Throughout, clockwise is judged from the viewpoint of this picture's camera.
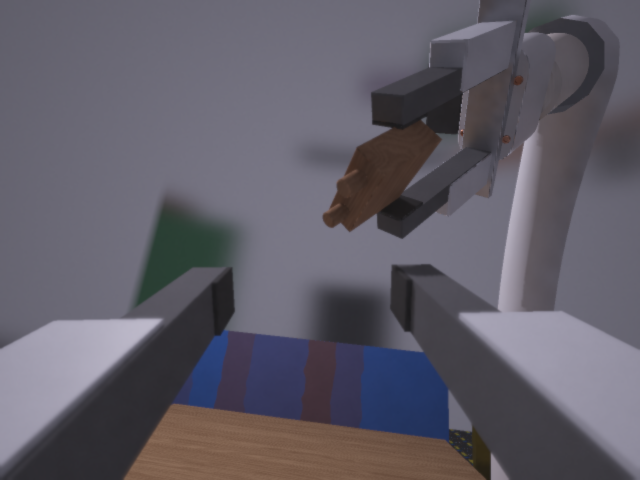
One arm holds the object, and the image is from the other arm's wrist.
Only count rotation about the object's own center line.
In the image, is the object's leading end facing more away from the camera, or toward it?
toward

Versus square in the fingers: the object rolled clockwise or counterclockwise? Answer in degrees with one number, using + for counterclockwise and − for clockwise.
-32

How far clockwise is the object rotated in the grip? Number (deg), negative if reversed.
32
